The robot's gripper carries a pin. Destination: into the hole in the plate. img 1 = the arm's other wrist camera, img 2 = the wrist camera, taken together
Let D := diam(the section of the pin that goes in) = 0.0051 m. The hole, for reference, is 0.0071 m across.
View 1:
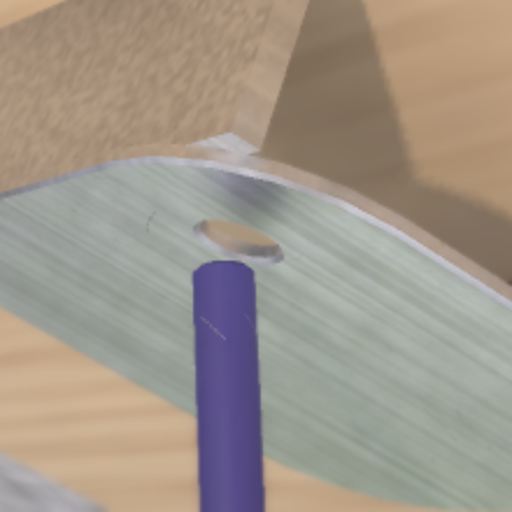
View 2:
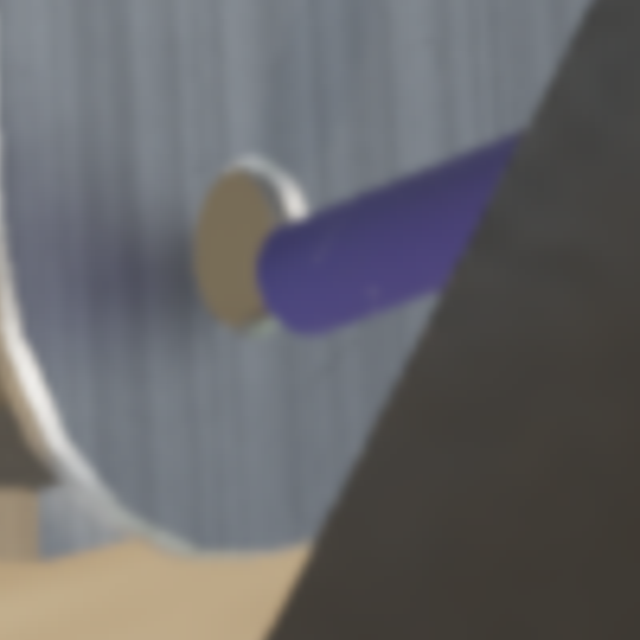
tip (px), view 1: [223, 269]
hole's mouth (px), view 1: [238, 242]
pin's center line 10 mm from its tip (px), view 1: [227, 388]
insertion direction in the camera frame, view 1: [0.34, -0.83, 0.45]
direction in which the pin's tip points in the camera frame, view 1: [0.02, -0.87, 0.50]
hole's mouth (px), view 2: [252, 247]
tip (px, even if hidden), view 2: [297, 281]
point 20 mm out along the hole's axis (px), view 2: [628, 248]
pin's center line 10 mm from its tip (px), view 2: [444, 225]
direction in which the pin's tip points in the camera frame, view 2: [-0.70, 0.31, 0.65]
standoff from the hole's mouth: 3.4 mm
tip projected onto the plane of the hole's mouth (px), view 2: [236, 281]
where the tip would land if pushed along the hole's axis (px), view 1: [235, 233]
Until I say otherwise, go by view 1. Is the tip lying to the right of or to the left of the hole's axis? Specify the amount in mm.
left, 0.5 mm
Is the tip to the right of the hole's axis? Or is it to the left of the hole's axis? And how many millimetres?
left, 0.5 mm
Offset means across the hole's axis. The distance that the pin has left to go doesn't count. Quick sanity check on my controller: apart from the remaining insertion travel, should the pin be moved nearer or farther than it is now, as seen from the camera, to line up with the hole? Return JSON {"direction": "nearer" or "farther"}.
{"direction": "farther"}
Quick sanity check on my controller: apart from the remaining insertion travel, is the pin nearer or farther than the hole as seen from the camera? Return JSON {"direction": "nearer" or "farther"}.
{"direction": "nearer"}
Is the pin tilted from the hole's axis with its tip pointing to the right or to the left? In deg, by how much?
left, 19°
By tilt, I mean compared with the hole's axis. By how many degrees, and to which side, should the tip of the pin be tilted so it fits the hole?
19° to the right
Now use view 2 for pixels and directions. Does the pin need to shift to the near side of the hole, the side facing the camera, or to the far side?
far
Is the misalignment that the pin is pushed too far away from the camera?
No
